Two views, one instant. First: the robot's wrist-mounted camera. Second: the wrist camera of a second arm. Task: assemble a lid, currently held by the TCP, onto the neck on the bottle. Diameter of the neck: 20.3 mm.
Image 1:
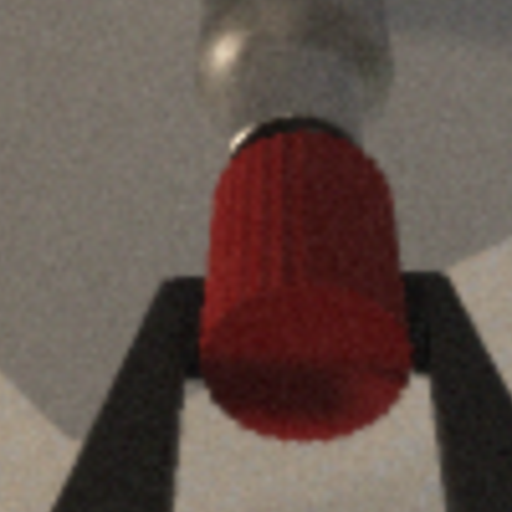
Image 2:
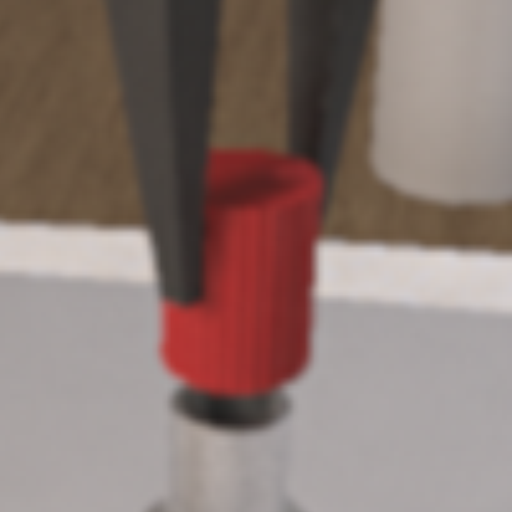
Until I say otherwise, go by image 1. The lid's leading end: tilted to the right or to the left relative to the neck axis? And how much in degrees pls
0°
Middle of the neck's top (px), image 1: (295, 174)
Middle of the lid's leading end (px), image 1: (302, 206)
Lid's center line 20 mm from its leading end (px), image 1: (304, 300)
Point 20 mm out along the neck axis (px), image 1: (296, 260)
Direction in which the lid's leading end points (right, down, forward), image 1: [0.00, -0.52, 0.86]
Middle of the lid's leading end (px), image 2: (235, 356)
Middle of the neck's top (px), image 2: (230, 401)
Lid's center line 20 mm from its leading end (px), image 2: (239, 246)
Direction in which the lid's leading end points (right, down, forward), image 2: [-0.08, 0.85, 0.52]
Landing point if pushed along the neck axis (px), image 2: (234, 399)
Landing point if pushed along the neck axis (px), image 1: (302, 174)
